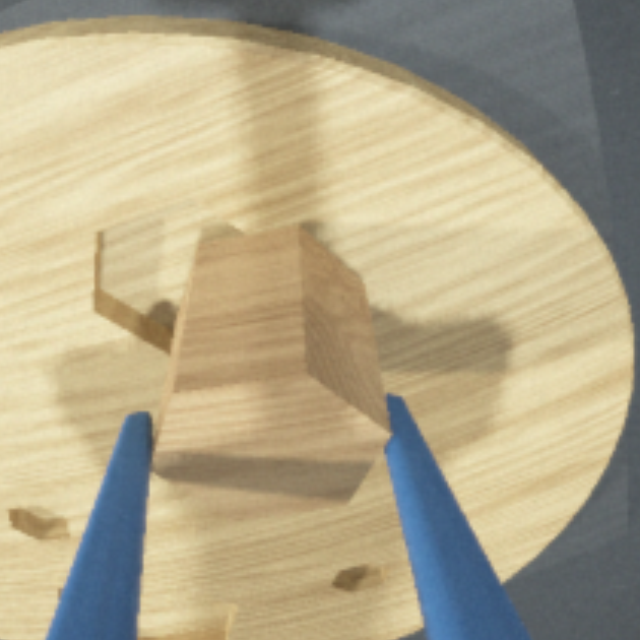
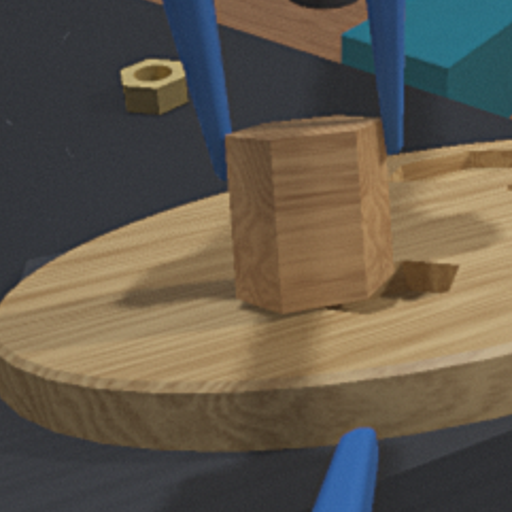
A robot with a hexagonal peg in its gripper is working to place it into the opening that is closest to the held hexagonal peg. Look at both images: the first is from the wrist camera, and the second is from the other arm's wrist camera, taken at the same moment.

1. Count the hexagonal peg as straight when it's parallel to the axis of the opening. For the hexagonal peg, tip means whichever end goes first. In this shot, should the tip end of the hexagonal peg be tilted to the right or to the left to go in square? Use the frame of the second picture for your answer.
It should be tilted to the right.

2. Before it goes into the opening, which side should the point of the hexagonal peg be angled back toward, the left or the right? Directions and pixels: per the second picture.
It should be angled back toward the right.

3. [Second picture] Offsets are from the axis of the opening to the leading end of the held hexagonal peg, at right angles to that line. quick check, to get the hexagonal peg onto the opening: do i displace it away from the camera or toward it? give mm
toward the camera, 7 mm

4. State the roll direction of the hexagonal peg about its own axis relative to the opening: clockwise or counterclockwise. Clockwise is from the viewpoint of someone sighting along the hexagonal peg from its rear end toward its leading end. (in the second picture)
Clockwise

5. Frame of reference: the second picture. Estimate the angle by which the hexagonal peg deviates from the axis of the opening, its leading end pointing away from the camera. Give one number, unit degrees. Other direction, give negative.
1
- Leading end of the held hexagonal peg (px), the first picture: x=269, y=303
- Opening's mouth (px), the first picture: x=180, y=283
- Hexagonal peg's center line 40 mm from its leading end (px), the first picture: x=266, y=451
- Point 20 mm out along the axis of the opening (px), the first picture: x=175, y=348
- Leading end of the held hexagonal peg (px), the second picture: x=317, y=285
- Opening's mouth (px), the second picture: x=386, y=284
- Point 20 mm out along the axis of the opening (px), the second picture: x=376, y=207
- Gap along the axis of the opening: 0.1 cm
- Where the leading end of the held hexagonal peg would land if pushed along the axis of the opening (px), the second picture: x=318, y=290
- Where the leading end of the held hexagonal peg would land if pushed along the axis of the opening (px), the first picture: x=268, y=299
